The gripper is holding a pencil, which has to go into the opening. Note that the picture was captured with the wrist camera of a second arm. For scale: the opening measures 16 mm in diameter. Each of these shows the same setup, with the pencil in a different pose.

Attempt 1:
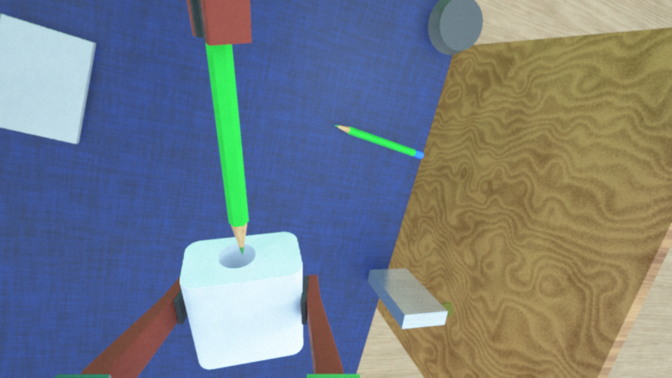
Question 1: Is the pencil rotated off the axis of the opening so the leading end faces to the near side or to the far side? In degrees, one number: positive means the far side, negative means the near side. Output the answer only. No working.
0
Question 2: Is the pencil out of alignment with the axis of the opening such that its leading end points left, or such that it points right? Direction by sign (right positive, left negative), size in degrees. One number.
0
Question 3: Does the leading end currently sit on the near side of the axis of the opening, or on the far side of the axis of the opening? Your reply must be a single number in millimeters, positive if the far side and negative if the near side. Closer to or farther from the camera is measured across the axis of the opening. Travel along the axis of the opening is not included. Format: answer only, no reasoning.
0.3
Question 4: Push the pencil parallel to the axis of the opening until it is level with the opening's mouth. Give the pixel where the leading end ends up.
(242, 254)

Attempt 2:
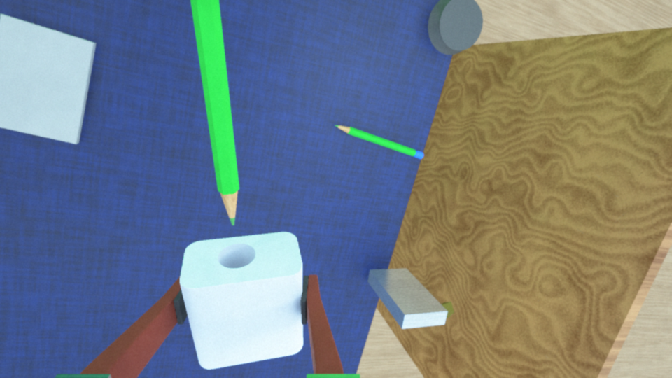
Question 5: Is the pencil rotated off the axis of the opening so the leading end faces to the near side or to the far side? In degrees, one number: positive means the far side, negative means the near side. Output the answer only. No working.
0
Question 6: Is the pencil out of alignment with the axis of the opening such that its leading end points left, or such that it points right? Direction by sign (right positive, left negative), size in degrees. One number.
0
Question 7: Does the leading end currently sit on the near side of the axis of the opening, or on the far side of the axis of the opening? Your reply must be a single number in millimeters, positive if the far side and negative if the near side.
0.0
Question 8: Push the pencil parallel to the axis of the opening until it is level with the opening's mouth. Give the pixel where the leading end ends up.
(237, 255)

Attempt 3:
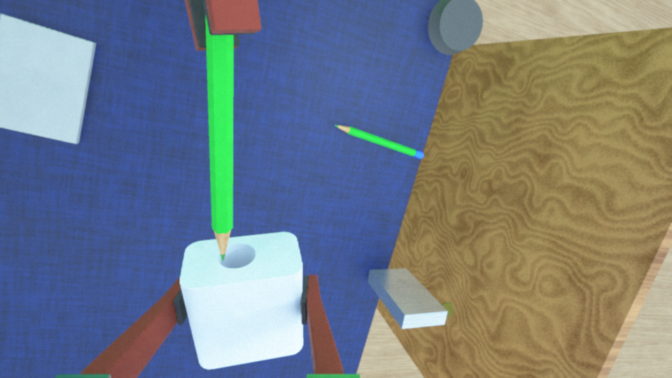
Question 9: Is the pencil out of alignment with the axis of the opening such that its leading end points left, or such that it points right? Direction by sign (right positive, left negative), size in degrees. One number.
-6
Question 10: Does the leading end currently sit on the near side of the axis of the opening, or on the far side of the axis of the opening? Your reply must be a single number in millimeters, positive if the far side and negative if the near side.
-1.4
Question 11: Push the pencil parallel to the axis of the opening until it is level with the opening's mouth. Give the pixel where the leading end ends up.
(222, 260)

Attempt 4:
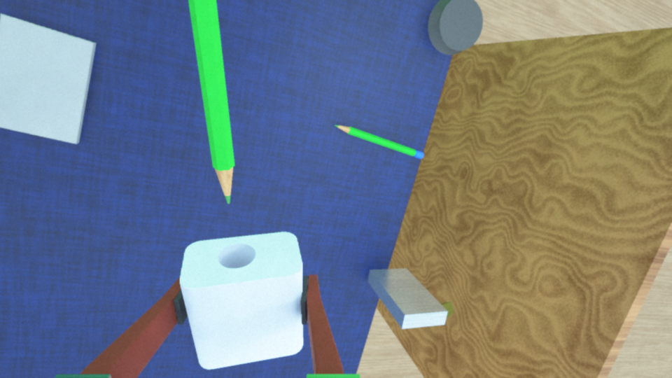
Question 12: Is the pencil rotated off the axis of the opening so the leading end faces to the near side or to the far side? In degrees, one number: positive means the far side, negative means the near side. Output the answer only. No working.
0
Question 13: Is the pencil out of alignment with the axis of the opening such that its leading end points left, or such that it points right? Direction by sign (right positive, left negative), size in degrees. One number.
0
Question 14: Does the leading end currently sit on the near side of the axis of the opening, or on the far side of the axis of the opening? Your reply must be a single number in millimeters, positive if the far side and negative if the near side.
3.0
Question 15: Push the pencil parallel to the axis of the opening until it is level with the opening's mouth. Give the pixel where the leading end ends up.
(234, 251)

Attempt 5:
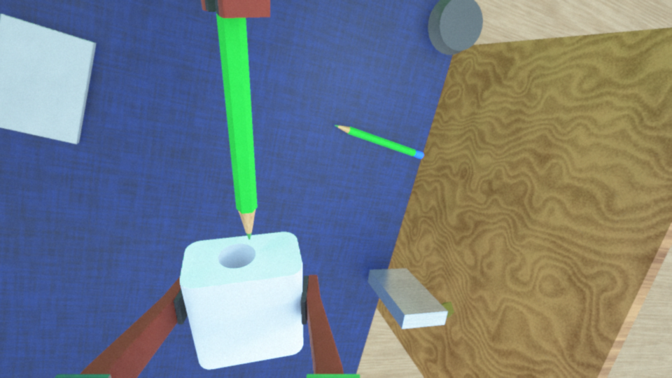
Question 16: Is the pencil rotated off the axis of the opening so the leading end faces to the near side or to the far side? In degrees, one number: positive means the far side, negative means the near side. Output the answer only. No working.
5
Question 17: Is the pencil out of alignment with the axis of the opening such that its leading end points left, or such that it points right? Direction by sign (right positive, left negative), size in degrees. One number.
-1
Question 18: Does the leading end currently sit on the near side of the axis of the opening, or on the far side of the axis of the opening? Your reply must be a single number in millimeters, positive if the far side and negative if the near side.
-1.8
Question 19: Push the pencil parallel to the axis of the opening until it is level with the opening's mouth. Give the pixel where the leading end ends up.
(251, 256)

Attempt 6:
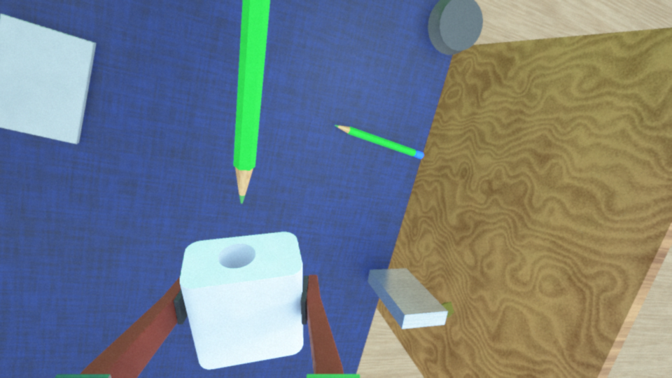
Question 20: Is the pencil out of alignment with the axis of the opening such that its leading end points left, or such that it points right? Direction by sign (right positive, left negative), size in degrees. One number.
-8
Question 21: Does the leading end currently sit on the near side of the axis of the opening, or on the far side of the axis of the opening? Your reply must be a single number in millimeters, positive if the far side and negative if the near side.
0.8
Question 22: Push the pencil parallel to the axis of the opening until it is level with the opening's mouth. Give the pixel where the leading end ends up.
(246, 252)

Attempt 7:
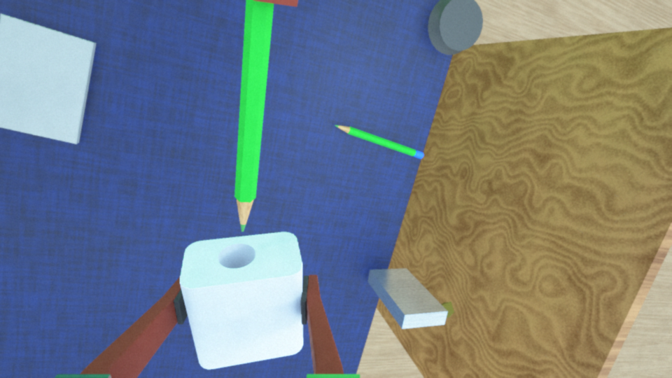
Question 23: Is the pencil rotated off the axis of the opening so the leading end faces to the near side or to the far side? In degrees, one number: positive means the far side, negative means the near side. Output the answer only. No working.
3
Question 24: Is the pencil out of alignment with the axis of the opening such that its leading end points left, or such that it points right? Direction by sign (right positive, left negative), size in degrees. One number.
-8
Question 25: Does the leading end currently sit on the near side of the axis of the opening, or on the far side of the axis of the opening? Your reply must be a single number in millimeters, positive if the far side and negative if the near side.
-1.5
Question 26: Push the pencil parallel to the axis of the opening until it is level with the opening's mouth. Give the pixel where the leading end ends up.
(245, 256)
